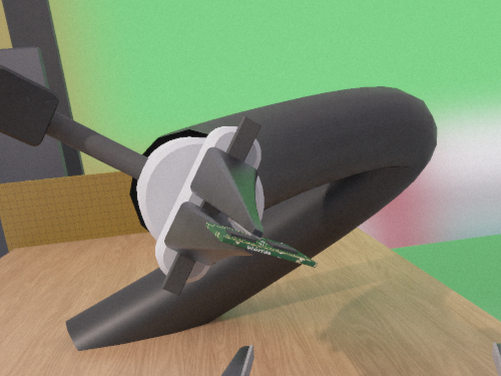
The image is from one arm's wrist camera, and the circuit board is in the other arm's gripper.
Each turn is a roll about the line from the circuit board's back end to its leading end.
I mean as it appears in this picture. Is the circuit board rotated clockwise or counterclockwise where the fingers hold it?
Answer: counterclockwise

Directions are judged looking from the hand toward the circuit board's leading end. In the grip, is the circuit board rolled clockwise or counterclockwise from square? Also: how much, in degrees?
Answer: clockwise, 10 deg

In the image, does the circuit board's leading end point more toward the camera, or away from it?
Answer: toward

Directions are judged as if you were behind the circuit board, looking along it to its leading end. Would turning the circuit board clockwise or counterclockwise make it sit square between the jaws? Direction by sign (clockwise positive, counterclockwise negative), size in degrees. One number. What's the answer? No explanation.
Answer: -10
